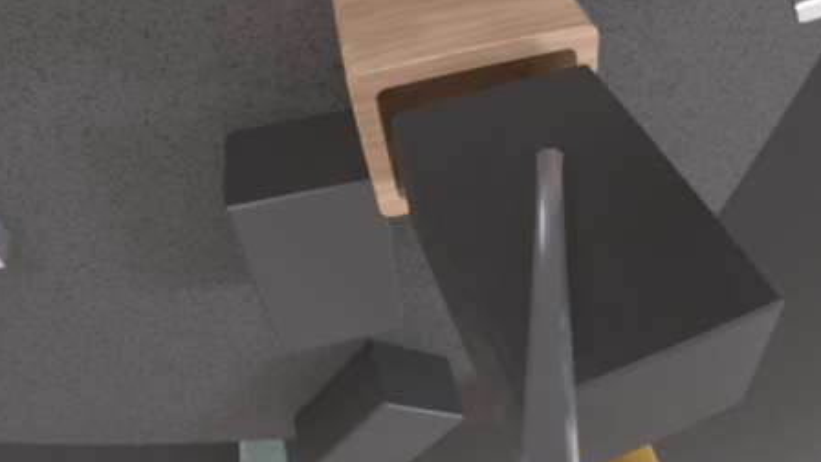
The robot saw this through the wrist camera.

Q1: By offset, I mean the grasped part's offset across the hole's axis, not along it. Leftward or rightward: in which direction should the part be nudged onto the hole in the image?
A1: Leftward
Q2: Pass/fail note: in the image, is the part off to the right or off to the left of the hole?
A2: Off to the right
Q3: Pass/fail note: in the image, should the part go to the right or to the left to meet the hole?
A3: To the left
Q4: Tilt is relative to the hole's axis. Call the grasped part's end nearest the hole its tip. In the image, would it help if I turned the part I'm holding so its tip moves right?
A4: Yes
